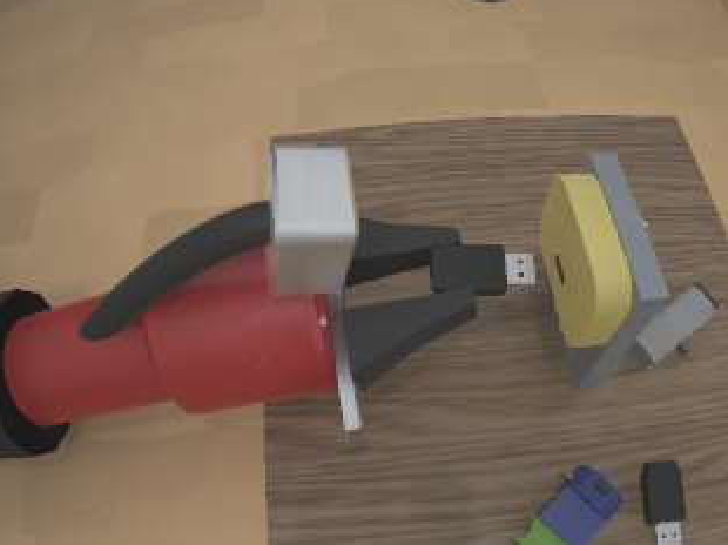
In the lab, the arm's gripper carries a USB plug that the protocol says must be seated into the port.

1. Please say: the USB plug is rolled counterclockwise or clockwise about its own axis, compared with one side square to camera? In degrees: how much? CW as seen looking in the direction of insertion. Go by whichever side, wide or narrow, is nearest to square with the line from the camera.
Hard to tell from this view: somewhere between 6 degrees clockwise and 30 degrees counterclockwise. I'd look again from closer, or from another side.

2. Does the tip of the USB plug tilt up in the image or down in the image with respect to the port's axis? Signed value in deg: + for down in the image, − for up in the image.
6

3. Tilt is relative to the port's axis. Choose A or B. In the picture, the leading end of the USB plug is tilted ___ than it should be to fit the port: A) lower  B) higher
A

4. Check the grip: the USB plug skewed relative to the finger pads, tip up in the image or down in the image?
Down

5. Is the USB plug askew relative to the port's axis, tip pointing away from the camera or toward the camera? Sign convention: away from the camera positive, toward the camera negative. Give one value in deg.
4

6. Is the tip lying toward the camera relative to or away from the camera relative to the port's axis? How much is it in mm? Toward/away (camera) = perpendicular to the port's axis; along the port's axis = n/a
Hard to tell from this view: probably between 9 mm toward and 4 mm away. A closer look or another angle would help.

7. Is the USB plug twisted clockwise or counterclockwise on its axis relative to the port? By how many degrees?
Can't tell exactly from this view: probably between 24 degrees clockwise and 11 degrees counterclockwise. I'd look again from closer, or from another side.

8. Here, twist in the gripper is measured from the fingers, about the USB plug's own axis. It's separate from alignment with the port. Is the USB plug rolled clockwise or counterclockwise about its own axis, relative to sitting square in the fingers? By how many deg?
Hard to tell from this view: probably between 29 degrees clockwise and 7 degrees counterclockwise. I'd look again from closer, or from another side.

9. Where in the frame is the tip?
(533, 270)

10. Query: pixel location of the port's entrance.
(559, 269)

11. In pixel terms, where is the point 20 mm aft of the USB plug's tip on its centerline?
(483, 270)

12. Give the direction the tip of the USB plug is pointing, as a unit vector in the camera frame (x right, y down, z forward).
[0.99, -0.03, 0.13]

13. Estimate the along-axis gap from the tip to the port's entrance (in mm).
11

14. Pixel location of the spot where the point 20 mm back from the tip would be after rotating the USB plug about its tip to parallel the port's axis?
(482, 275)

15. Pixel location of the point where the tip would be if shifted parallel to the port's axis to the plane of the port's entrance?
(560, 267)
